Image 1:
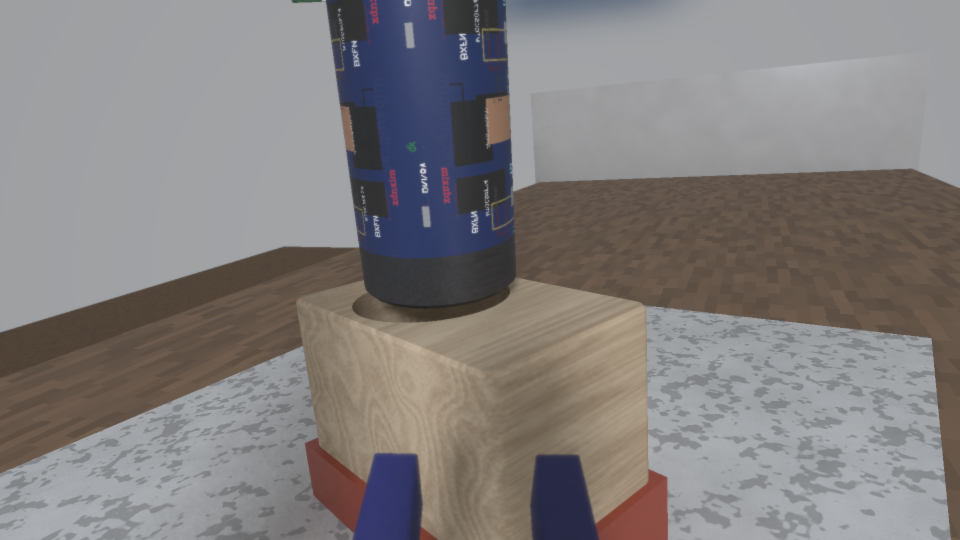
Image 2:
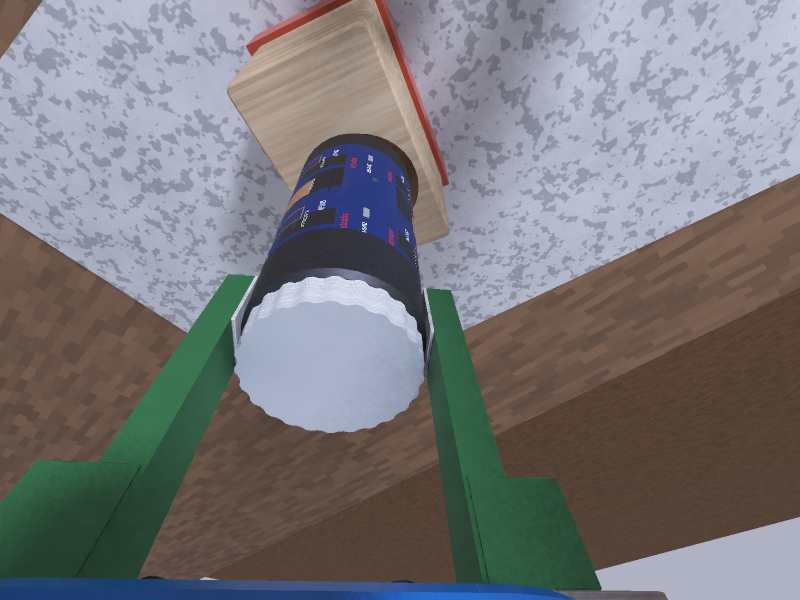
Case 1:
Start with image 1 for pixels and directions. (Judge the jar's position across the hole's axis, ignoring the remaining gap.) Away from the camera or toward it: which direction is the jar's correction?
Away from the camera.

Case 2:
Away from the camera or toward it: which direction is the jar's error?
Toward the camera.

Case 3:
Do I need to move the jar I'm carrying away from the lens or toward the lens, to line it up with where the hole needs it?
I need to move it away from the lens.

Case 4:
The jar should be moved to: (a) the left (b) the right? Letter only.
a

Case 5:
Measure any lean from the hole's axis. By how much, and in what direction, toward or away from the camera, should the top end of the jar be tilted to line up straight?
6° away from the camera

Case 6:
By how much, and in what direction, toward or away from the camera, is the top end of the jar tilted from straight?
6° toward the camera
